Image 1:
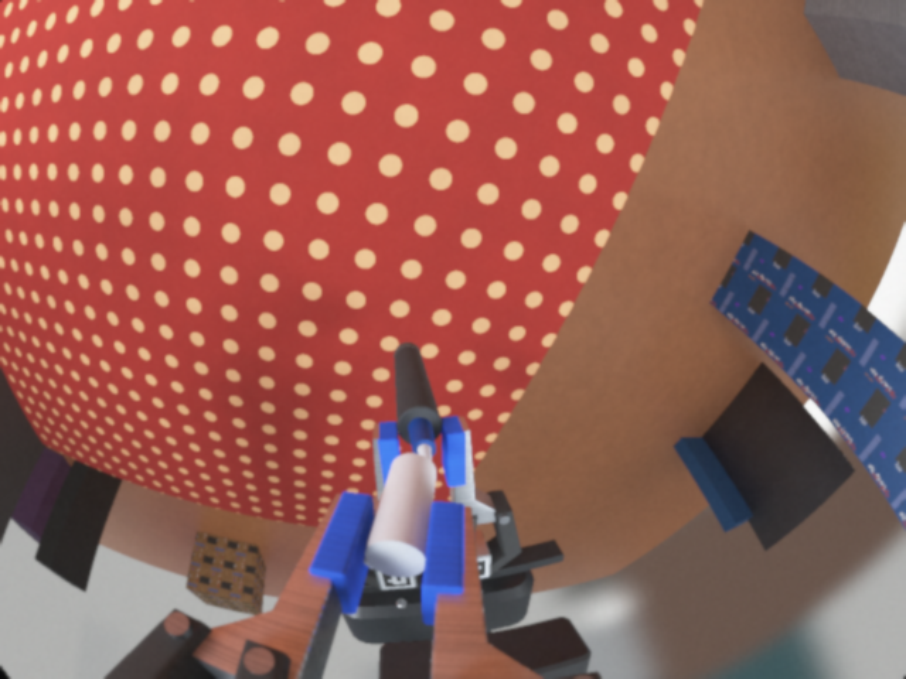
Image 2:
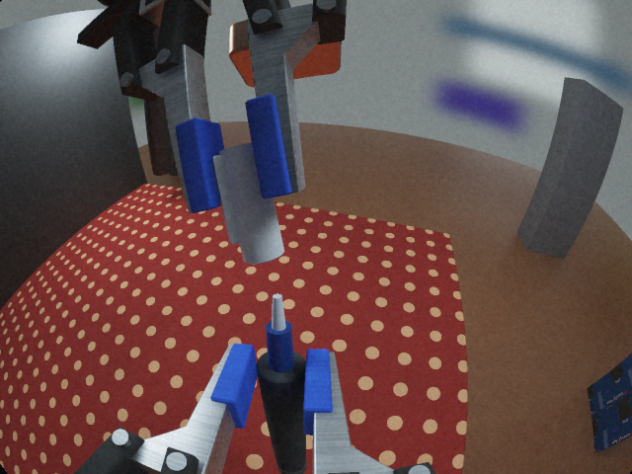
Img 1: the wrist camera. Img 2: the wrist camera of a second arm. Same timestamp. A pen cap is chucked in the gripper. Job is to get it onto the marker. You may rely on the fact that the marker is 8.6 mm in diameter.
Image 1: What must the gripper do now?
Tilt the pen cap's back end 11° to the right, pivoting on its leading end. Move the pen cap 4.1 mm to the right and 6.3 mm further from the camera. Then guide it straight on.
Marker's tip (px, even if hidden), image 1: (427, 467)
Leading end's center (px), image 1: (413, 471)
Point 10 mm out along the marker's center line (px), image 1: (431, 487)
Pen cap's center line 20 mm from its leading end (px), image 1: (402, 523)
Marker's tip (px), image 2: (277, 296)
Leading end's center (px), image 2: (264, 255)
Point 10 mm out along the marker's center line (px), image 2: (276, 262)
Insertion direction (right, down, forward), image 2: [-0.03, 0.97, 0.25]
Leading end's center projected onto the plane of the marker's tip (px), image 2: (265, 285)
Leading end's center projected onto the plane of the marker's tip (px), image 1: (411, 452)
